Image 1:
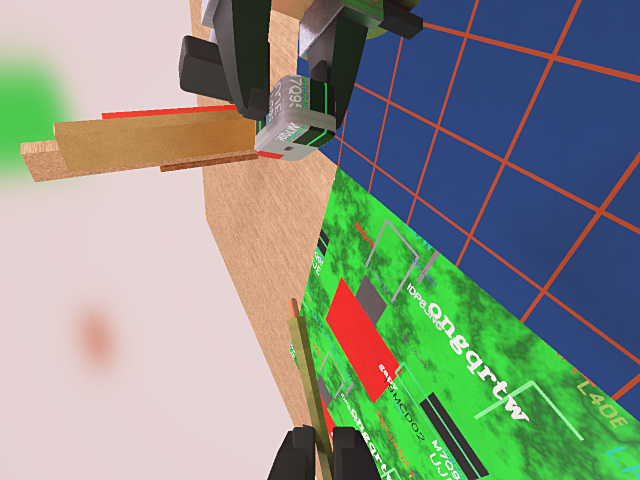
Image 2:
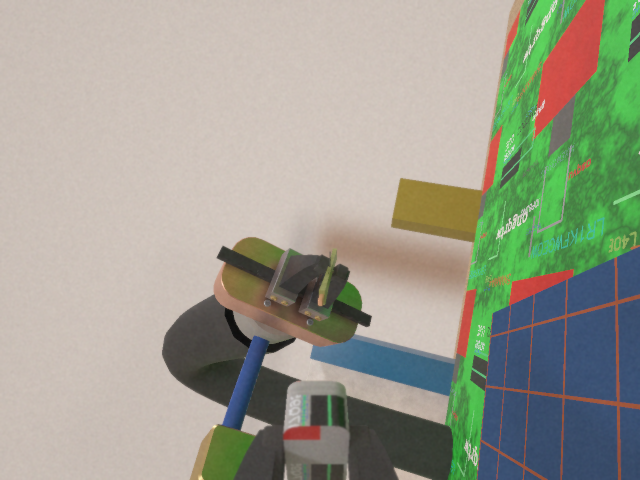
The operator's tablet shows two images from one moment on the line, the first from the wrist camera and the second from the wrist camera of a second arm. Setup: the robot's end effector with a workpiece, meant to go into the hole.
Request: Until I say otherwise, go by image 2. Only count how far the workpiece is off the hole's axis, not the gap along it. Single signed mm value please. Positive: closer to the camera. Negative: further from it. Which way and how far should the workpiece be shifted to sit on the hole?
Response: -1
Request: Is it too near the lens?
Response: Yes
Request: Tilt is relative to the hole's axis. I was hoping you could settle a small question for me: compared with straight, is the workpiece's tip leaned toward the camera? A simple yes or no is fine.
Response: Yes
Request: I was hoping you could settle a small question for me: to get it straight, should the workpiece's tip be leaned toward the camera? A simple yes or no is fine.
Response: No
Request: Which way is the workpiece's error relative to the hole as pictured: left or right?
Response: Right
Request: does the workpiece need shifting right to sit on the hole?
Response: no
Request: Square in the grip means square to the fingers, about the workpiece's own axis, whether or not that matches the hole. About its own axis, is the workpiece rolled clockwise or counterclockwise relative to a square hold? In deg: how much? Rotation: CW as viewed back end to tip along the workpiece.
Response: Can't tell exactly from this view: somewhere between 40° clockwise and 7° clockwise. I'd look again from closer, or from another side.
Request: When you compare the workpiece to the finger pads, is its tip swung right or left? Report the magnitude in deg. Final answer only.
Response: left, 13°
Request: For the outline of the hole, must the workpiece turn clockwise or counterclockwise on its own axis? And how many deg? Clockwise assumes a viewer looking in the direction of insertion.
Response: Unclear from this view: somewhere between 6° clockwise and 28° counterclockwise. A closer look or another angle would help.
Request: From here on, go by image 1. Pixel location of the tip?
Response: [291, 298]
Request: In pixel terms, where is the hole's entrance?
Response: [289, 148]
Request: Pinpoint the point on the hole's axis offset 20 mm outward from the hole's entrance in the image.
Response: [289, 204]
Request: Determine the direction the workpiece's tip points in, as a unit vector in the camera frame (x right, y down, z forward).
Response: [-0.23, -0.95, 0.22]
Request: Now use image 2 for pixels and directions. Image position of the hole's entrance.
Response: [316, 404]
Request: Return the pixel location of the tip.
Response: [320, 303]
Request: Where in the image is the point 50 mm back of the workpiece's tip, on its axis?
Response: [331, 266]
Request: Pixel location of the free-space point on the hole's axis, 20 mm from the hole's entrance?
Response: [317, 358]
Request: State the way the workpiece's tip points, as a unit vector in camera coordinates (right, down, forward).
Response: [-0.13, 0.27, -0.95]
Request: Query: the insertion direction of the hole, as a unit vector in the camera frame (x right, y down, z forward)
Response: [0.00, 0.49, -0.87]
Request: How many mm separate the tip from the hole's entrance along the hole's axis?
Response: 52 mm
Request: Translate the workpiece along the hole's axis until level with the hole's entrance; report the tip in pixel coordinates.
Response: [320, 403]
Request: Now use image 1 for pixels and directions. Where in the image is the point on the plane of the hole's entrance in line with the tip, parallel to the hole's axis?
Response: [291, 150]
